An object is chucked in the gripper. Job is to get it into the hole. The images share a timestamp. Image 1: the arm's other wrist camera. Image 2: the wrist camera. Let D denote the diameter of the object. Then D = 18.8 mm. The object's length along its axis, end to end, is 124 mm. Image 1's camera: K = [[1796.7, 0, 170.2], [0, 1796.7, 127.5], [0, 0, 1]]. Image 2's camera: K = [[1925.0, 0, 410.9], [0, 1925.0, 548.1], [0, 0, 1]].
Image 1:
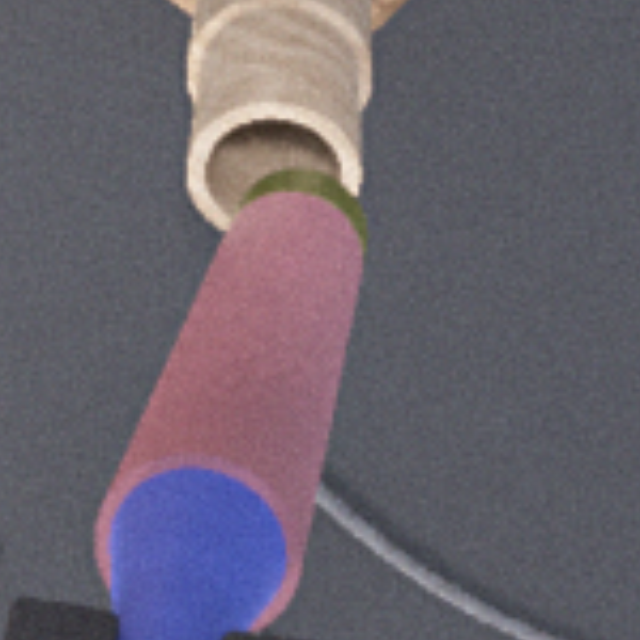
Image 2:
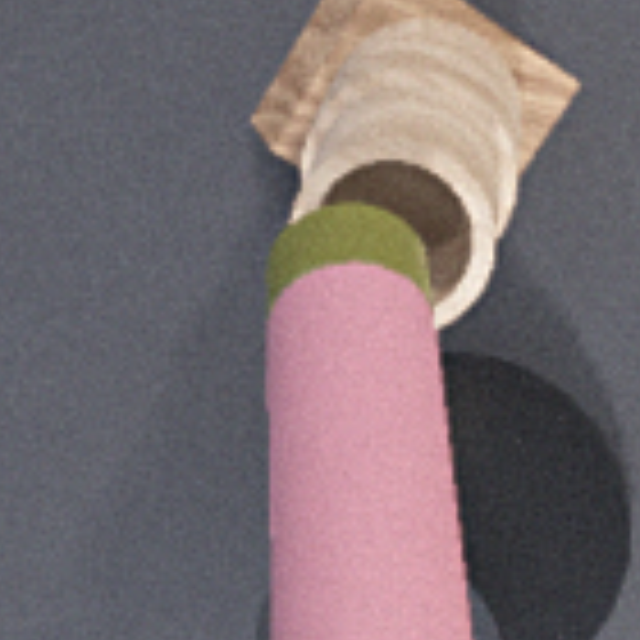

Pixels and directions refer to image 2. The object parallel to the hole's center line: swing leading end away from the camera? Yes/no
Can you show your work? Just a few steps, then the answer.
Leading end at [346, 266]
50 mm back along its center line: [367, 570]
If it were straight, that would be at [292, 436]
The difference has a component of 120.1 px away from the camera
At about 9.34 px/mm, that's 120.1 / 9.34 = 12.9 mm
Its back end leans asin(12.9 / 50) = 15° that way, so its leading end points towards the camera
Answer: yes
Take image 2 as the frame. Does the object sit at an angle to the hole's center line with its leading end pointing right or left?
left
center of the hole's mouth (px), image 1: [273, 175]
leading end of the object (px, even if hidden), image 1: [300, 230]
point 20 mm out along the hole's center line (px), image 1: [268, 261]
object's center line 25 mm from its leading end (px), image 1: [281, 291]
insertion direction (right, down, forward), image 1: [0.08, -0.56, 0.83]
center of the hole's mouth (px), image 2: [392, 240]
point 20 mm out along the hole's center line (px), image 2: [377, 294]
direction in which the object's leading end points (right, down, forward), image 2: [-0.06, -0.70, 0.71]
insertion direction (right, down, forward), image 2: [0.07, -0.45, 0.89]
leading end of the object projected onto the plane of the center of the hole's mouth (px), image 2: [356, 235]
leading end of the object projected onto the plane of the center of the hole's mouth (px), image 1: [302, 182]
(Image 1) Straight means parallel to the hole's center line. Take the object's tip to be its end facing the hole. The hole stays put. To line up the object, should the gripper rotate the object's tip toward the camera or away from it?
Rotate the tip 19° toward the camera.
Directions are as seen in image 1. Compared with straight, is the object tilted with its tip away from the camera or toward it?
It's tilted with its tip away from the camera.
